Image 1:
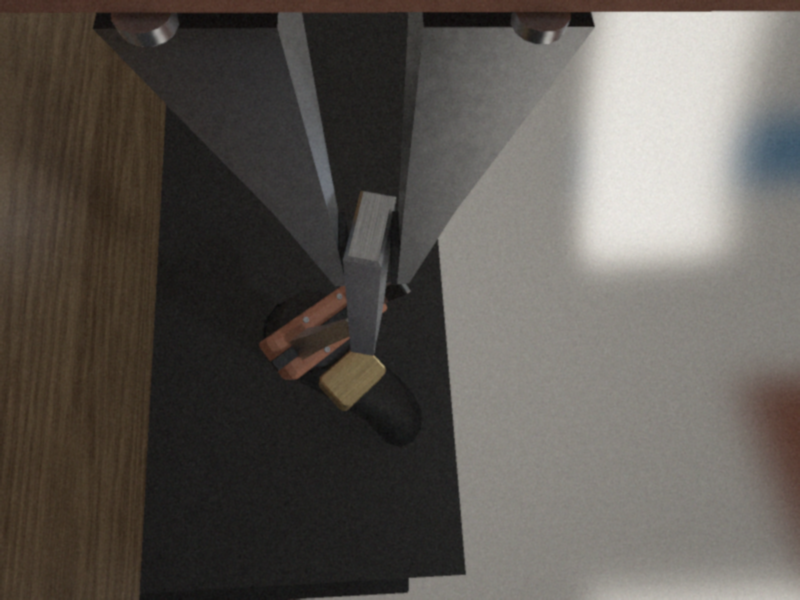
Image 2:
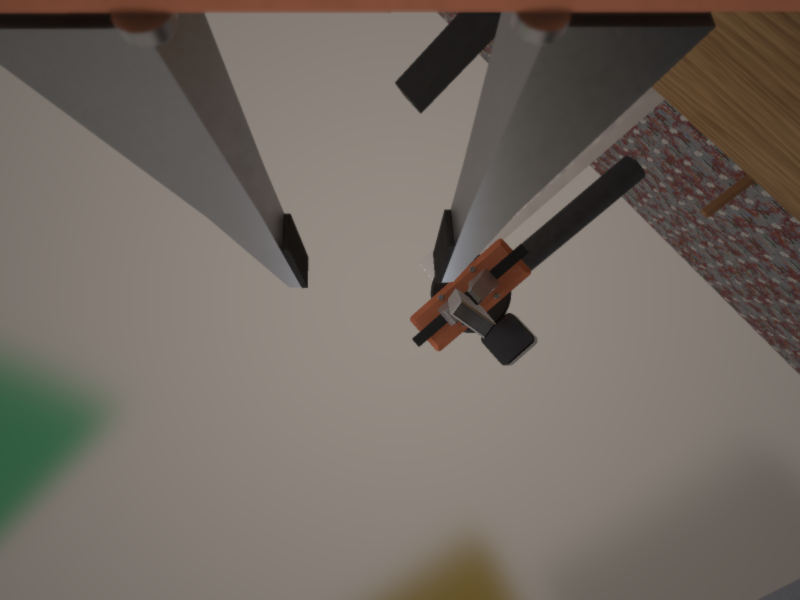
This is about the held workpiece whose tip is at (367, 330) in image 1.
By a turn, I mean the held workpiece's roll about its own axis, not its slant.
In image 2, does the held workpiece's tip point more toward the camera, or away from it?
toward
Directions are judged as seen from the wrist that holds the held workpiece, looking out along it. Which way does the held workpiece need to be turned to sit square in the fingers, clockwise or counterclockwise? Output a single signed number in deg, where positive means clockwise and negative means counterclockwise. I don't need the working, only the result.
-12
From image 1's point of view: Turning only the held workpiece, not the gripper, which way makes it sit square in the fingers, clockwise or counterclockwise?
counterclockwise
